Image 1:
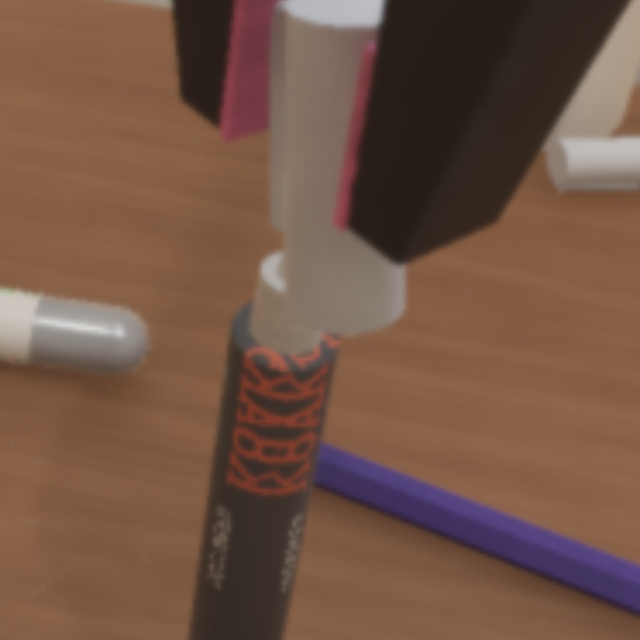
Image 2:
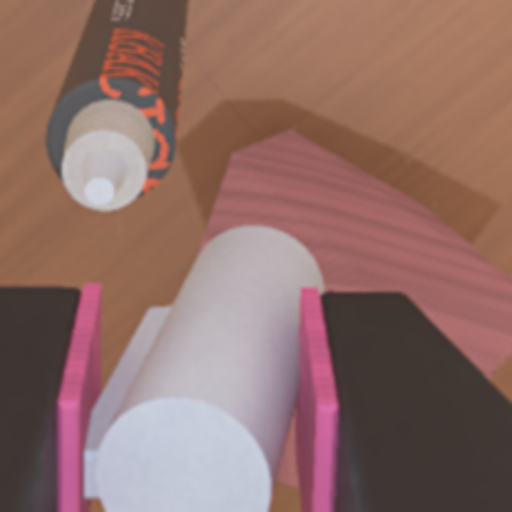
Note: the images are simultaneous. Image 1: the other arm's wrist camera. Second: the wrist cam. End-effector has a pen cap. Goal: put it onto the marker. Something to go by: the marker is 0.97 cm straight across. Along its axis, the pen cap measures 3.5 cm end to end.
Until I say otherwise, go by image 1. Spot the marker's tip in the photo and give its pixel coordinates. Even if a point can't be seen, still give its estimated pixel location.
(301, 234)

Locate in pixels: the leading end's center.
(343, 303)

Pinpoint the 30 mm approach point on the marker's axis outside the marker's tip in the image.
(335, 24)

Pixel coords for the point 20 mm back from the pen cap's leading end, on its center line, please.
(347, 141)

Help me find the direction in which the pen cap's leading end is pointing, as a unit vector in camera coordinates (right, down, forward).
[0.02, 0.94, 0.33]

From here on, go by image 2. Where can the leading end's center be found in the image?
(257, 288)

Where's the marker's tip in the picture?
(99, 191)

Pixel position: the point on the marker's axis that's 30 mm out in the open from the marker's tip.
(69, 323)

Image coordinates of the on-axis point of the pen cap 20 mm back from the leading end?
(220, 383)

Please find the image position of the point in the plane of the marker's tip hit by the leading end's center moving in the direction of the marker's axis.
(256, 272)

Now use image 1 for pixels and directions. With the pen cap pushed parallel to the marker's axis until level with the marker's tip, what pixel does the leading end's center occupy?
(338, 330)

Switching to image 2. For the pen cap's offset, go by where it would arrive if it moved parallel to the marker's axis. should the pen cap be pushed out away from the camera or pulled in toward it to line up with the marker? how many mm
pulled in toward the camera, 8 mm

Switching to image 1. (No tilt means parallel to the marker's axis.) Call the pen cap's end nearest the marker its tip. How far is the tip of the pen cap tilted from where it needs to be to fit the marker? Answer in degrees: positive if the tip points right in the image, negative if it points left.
+8°

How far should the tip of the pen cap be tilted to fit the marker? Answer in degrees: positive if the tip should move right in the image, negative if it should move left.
-8°

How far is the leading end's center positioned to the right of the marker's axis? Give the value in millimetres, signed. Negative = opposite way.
6

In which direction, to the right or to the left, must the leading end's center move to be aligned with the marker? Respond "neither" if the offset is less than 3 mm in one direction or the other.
left
